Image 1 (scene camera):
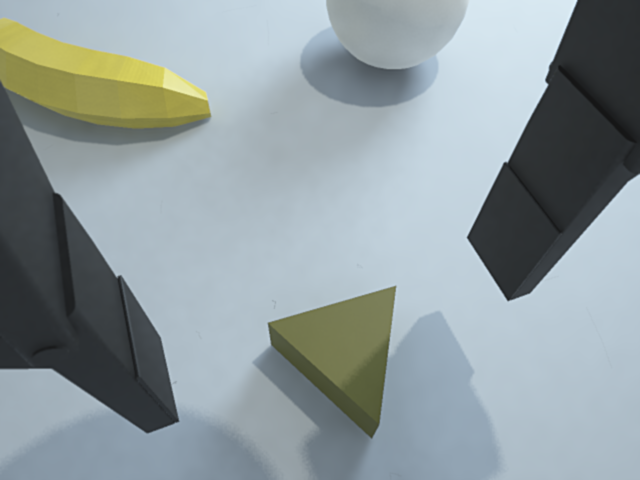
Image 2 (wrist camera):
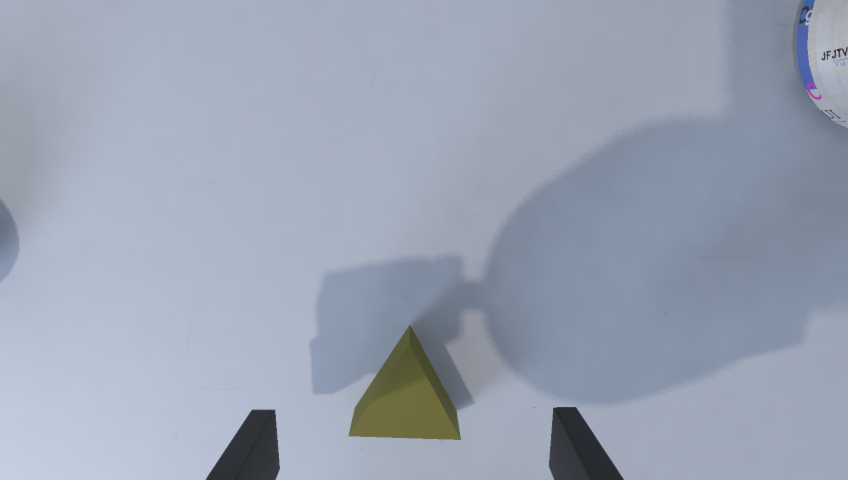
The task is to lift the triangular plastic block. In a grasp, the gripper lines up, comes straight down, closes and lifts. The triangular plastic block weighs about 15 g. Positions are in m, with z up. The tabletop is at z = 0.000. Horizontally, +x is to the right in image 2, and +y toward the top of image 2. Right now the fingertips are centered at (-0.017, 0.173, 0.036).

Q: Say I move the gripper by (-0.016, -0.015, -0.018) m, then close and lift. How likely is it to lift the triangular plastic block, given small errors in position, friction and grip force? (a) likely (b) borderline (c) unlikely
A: b

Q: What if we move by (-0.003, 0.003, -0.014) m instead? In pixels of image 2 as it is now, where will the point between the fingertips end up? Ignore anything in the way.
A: (406, 405)

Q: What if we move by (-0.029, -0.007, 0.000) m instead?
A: (332, 456)
